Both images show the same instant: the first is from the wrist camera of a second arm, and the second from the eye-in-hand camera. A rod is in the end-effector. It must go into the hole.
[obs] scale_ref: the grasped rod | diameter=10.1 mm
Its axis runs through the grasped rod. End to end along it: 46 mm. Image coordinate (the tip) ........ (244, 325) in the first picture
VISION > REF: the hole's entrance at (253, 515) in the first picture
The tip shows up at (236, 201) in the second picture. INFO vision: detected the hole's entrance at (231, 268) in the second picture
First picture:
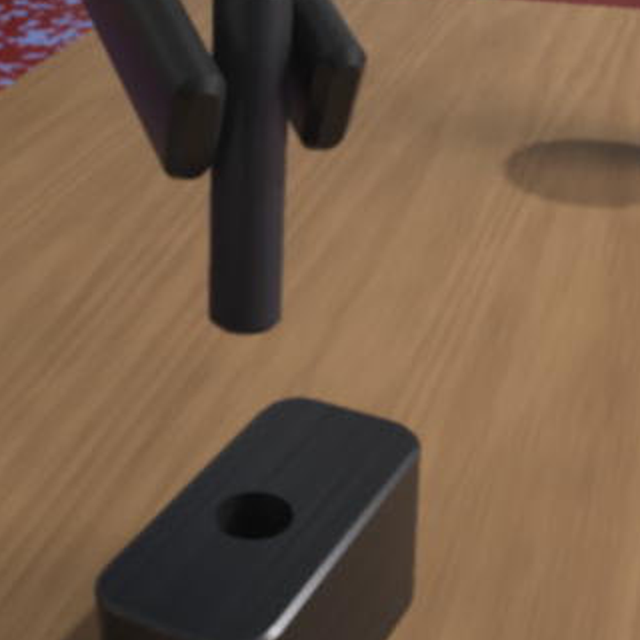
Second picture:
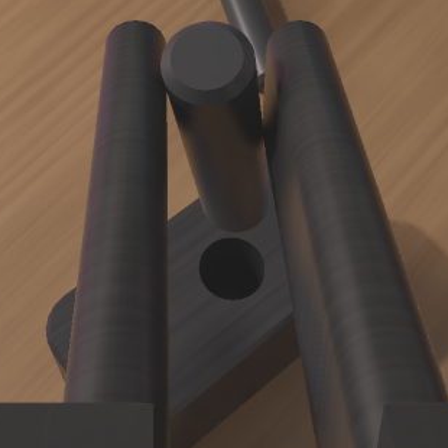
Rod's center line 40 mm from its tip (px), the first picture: (251, 30)
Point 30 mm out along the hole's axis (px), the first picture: (250, 336)
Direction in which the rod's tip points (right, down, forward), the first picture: [-0.03, 0.94, 0.33]
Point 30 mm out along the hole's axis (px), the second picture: (236, 189)
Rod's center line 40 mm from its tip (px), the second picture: (211, 82)
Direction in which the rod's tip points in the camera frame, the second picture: [0.14, 0.48, 0.87]
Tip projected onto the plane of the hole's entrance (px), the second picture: (231, 280)
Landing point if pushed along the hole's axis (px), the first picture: (248, 506)
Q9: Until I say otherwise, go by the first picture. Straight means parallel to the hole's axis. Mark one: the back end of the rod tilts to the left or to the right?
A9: right
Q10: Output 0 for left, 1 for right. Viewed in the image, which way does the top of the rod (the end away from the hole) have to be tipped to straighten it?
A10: 0
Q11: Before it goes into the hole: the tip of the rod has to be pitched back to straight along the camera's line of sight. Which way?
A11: Away from the lens
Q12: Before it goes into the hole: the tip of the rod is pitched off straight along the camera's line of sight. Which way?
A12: Toward the lens
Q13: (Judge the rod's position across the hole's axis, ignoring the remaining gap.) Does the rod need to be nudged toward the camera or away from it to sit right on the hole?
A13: Toward it
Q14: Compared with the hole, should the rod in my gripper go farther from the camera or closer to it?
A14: It should go closer to the camera.
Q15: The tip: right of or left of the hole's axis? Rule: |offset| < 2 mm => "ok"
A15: ok
